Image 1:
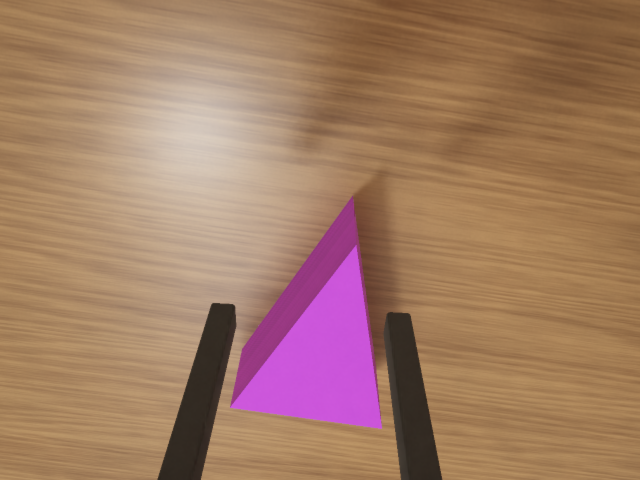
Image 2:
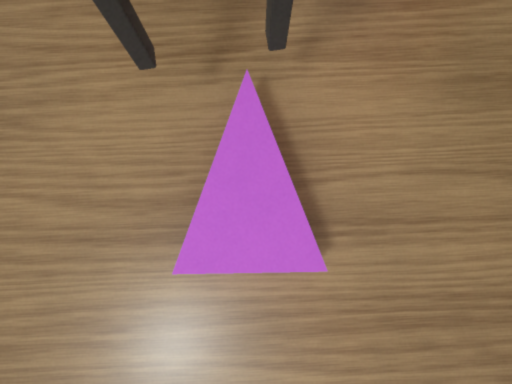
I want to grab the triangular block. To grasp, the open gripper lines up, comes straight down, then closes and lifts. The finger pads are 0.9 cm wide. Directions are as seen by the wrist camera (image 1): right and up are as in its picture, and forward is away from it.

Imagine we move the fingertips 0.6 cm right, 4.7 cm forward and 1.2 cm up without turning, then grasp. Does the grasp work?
Yes

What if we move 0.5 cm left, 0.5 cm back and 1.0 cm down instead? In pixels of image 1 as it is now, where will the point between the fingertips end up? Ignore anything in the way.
(291, 357)

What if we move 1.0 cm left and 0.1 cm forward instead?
(275, 319)
